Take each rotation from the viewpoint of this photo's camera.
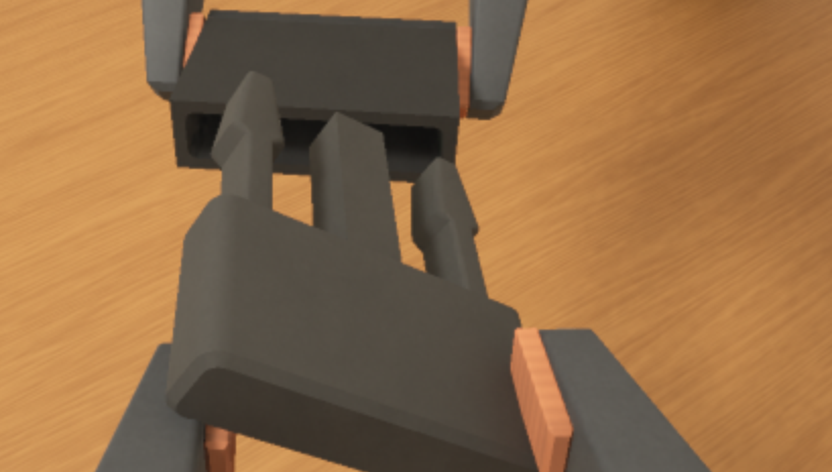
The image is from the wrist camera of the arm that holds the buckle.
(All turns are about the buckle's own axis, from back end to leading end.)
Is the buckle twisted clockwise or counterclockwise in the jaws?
Clockwise
